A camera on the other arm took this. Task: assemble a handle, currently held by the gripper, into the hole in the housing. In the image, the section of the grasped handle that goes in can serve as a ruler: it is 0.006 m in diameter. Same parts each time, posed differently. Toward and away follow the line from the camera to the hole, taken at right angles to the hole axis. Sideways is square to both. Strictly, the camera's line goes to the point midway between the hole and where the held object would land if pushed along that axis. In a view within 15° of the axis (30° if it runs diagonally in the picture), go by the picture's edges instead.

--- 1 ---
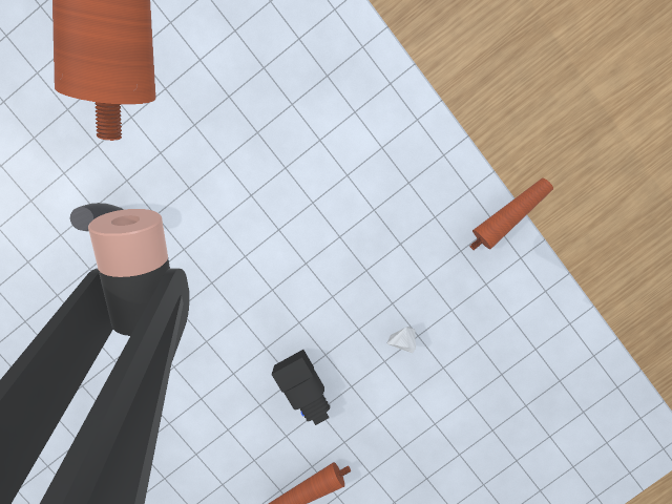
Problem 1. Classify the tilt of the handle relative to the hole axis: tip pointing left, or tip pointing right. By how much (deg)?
8 deg left
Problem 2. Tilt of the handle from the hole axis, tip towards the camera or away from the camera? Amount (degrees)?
6 deg away

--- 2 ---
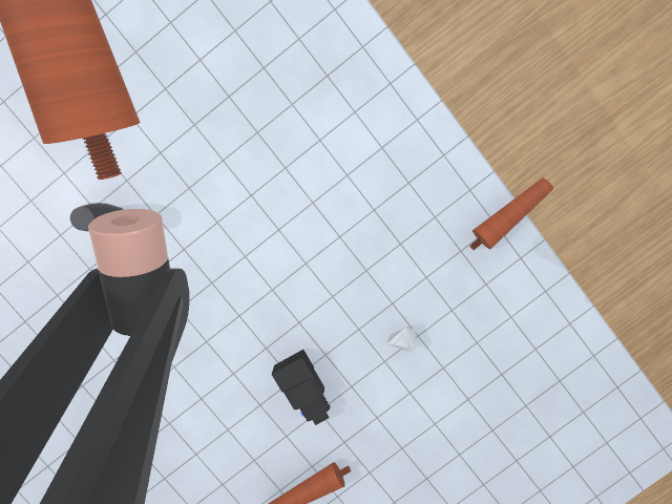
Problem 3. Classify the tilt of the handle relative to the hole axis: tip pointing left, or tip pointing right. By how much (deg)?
8 deg right
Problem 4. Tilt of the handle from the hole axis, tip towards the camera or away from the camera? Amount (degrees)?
7 deg towards
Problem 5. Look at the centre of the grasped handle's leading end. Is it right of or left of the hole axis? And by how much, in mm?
1.6 mm left

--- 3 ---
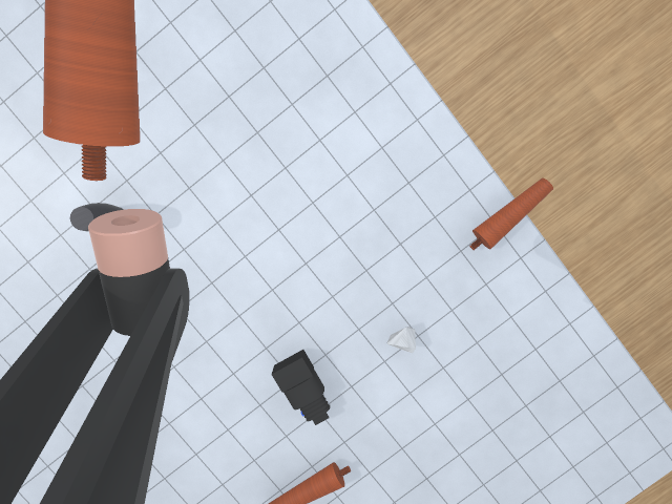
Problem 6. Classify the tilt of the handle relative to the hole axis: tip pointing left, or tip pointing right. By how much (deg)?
10 deg left
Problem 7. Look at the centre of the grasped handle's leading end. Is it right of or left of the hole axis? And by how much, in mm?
5.3 mm left

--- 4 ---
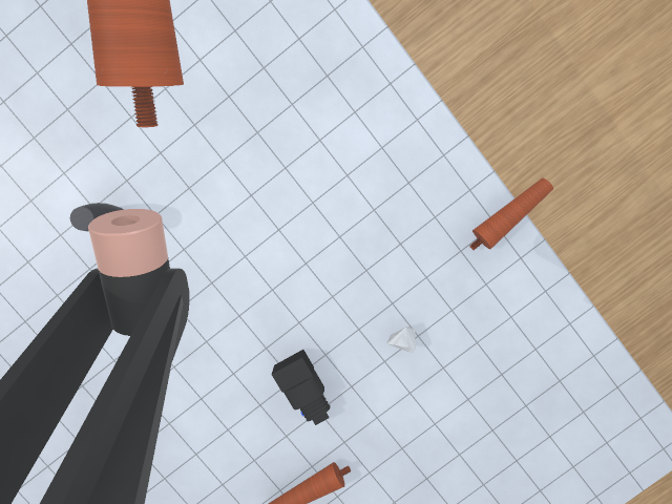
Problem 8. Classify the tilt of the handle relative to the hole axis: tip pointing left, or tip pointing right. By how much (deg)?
1 deg left
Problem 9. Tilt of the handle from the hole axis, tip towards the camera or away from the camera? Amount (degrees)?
3 deg towards
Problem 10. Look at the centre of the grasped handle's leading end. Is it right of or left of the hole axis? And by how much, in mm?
9.7 mm right

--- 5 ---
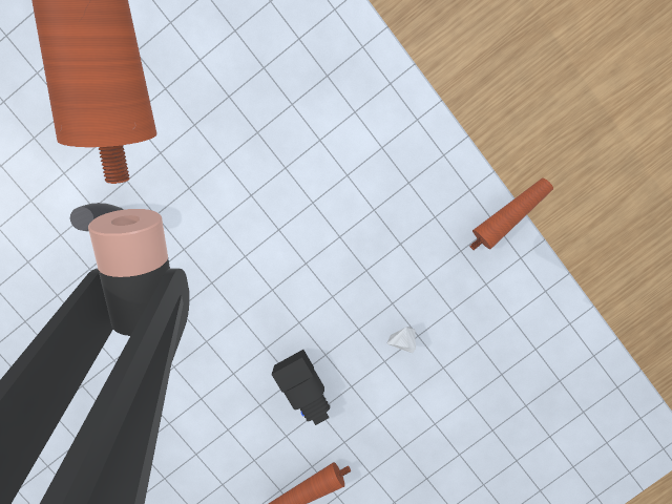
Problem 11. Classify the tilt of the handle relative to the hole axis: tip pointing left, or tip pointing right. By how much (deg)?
0 deg
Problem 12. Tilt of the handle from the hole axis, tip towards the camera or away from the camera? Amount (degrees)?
0 deg
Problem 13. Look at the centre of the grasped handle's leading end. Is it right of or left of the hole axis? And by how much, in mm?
0.0 mm

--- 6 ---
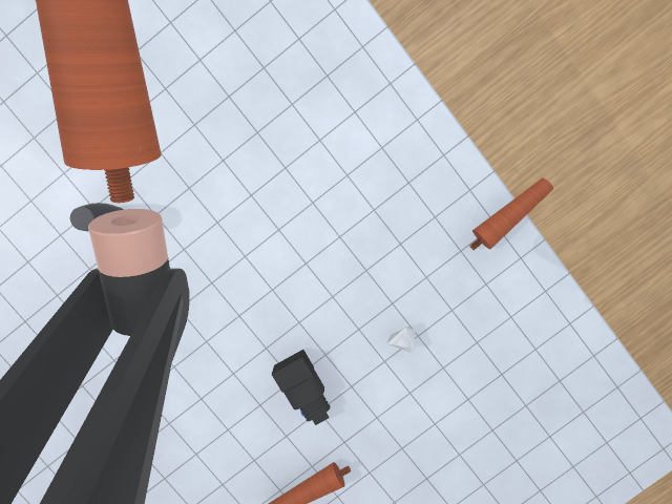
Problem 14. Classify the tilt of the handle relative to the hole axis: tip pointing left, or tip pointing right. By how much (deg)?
0 deg
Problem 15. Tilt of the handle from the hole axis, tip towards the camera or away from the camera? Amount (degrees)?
0 deg
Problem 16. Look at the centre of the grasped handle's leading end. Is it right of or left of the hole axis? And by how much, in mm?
0.3 mm right
